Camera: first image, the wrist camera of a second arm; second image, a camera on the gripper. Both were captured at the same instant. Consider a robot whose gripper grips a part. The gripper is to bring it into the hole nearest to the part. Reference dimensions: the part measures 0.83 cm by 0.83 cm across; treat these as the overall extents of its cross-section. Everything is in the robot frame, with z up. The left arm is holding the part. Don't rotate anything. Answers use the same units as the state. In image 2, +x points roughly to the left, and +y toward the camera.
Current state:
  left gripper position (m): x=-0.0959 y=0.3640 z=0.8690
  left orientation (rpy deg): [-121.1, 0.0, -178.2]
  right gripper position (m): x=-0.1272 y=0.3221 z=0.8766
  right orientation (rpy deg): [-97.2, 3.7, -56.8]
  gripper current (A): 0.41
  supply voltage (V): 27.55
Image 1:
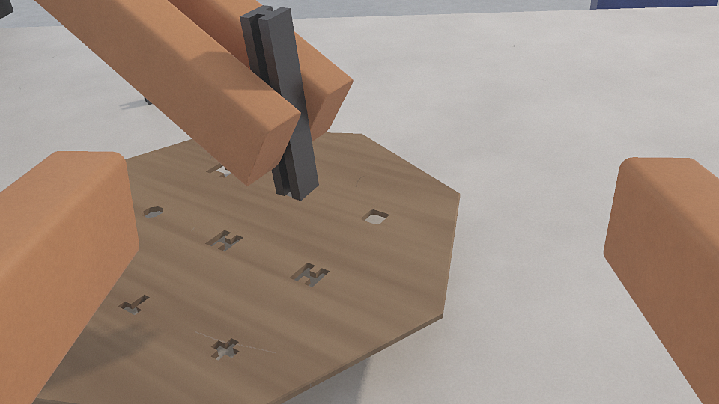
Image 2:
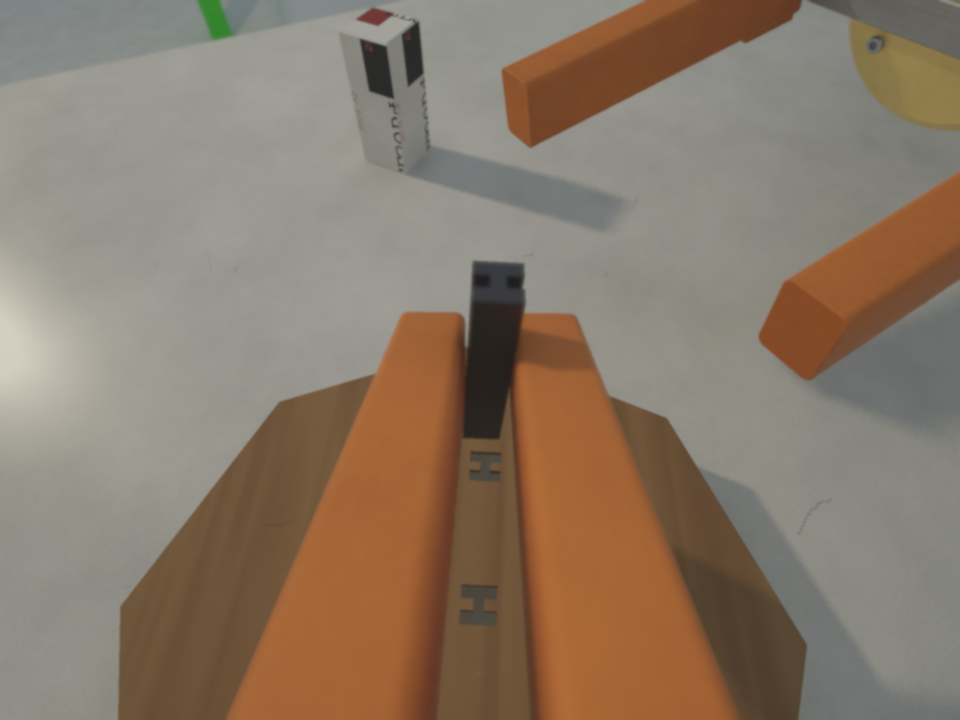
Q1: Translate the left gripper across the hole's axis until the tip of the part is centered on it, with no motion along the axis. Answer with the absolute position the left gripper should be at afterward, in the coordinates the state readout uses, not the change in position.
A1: x=-0.0968 y=0.3630 z=0.8690

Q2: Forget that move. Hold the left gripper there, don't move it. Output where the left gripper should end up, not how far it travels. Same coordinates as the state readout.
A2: x=-0.0959 y=0.3640 z=0.8690
